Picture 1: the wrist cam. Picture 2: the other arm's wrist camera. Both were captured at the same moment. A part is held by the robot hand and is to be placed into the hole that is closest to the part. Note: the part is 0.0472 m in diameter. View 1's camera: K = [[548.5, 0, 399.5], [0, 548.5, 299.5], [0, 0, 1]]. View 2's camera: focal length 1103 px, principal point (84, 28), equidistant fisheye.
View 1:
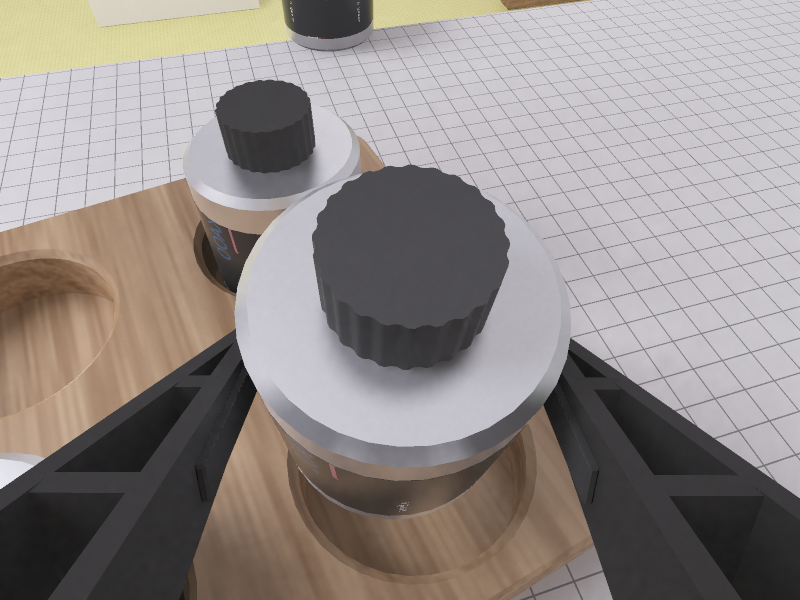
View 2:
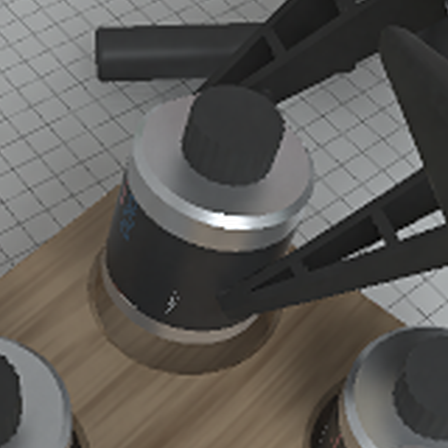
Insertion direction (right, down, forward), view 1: [-0.01, 0.62, 0.79]
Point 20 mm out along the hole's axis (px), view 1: (415, 408)
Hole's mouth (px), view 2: (186, 289)
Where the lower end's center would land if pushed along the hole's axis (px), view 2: (179, 305)
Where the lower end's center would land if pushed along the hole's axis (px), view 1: (392, 432)
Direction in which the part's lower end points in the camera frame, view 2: [-0.15, 0.78, 0.61]
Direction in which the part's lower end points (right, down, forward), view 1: [-0.05, 0.48, 0.87]
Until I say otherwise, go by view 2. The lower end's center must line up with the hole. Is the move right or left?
Right
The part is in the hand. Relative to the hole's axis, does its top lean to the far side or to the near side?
Far side
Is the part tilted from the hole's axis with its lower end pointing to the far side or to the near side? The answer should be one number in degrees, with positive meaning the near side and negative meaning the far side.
+6
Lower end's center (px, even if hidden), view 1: (392, 405)
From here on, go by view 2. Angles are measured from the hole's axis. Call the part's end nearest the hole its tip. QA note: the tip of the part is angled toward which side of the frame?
Left
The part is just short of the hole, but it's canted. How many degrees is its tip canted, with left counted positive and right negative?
+7°
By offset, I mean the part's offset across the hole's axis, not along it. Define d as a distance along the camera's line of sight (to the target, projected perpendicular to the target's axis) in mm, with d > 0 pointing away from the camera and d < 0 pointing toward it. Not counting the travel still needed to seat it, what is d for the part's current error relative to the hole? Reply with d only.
-5.9
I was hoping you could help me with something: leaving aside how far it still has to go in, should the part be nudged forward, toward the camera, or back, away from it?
back
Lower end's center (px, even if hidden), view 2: (183, 279)
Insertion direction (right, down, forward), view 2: [-0.01, 0.73, 0.68]
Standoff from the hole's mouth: 13.5 mm
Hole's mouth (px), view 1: (412, 447)
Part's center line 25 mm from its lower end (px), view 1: (397, 361)
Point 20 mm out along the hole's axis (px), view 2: (192, 249)
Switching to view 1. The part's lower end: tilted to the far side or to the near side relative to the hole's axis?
Far side
